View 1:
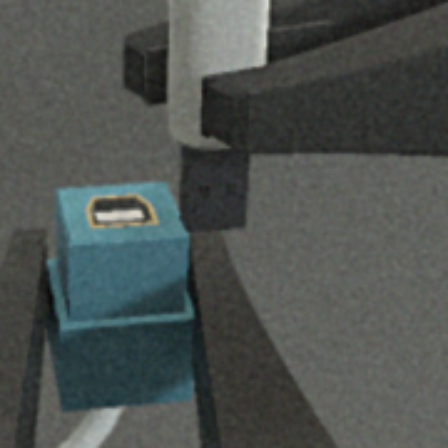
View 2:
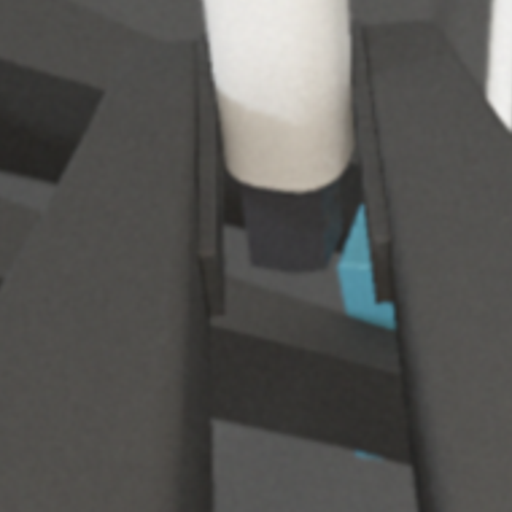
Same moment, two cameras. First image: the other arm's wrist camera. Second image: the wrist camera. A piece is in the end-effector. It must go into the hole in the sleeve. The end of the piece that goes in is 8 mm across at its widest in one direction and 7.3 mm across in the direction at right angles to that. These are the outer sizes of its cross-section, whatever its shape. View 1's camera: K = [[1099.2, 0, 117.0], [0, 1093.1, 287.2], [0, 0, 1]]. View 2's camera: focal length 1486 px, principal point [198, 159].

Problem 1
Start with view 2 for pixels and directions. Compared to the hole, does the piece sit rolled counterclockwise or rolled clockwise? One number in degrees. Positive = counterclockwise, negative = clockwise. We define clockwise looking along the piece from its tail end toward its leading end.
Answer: -1

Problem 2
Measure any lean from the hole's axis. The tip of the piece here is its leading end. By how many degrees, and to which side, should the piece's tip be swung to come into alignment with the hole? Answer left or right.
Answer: 5 degrees, right

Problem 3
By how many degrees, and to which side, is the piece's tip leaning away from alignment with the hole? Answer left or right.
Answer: 5 degrees, left

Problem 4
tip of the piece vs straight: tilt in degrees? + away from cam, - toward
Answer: +2°

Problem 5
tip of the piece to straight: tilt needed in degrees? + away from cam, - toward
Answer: -2°

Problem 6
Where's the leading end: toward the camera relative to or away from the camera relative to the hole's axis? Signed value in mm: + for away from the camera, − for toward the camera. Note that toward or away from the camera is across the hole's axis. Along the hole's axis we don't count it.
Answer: -5.6

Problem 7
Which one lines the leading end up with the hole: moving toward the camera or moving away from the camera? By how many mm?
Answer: Away, 5.6 mm
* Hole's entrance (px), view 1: [119, 210]
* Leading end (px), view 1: [209, 219]
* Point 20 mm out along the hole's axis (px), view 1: [121, 77]
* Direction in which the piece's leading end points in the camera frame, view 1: [0.00, 0.88, 0.47]
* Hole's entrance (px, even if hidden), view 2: [433, 215]
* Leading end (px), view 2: [298, 246]
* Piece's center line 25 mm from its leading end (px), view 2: [279, 39]
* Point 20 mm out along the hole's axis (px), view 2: [412, 55]
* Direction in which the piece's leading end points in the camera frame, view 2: [0.11, 0.76, 0.64]
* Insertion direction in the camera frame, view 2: [0.20, 0.77, 0.61]
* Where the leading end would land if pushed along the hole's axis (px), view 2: [304, 274]
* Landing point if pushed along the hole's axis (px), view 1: [207, 244]

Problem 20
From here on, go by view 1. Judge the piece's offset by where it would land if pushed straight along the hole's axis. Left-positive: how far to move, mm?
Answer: 12.3 mm

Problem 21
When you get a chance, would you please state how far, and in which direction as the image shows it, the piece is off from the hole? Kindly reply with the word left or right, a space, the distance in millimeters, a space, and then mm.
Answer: right 12.3 mm

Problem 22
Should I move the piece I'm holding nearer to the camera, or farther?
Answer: I should move it farther.

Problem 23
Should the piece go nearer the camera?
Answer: No
